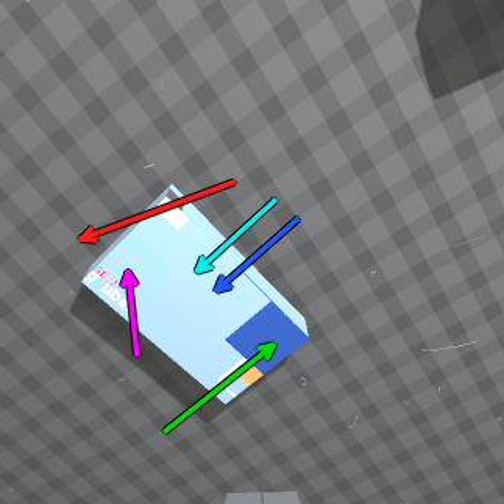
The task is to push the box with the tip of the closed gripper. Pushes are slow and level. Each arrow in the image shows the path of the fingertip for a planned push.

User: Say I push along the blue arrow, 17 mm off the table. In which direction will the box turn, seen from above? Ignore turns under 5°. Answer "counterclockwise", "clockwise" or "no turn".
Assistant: no turn
